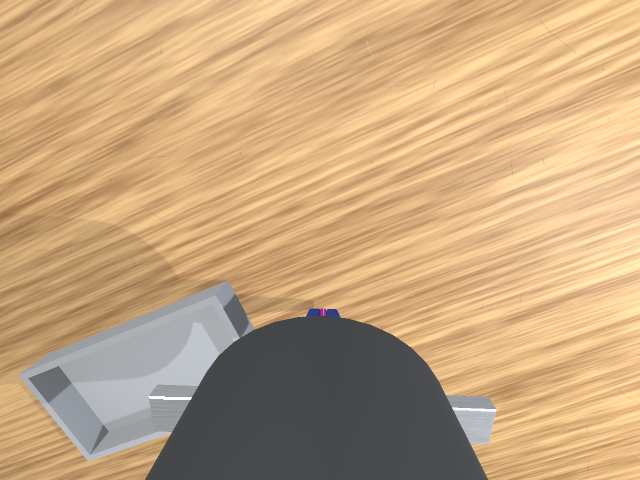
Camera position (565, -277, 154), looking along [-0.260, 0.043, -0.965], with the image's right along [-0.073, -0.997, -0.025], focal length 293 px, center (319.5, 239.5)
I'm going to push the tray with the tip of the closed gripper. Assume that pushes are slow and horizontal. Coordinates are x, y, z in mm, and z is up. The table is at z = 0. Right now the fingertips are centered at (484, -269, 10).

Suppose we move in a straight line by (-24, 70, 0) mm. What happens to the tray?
It slides along with almost no turn.

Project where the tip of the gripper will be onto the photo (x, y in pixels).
(205, 357)

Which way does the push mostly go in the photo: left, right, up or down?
left

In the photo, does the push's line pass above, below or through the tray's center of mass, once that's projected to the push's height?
Through it
